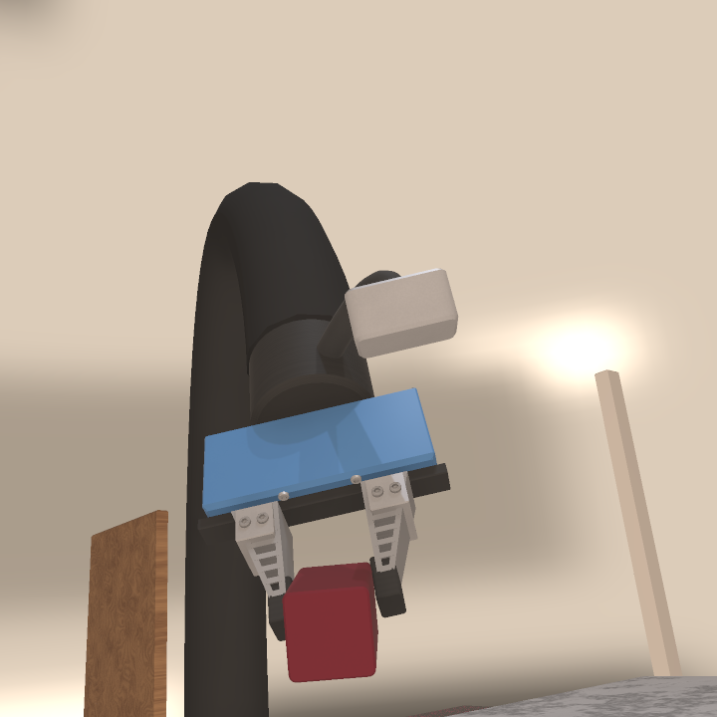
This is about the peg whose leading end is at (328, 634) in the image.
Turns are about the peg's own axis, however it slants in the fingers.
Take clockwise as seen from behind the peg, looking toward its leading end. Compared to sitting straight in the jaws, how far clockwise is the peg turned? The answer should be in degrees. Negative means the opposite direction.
-7.6

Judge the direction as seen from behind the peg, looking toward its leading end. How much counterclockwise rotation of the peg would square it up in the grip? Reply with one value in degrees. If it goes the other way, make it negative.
-7.6

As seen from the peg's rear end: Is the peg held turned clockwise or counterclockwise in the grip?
counterclockwise

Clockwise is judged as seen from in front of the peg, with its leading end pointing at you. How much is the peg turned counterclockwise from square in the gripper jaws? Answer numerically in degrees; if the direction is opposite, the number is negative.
-7.6
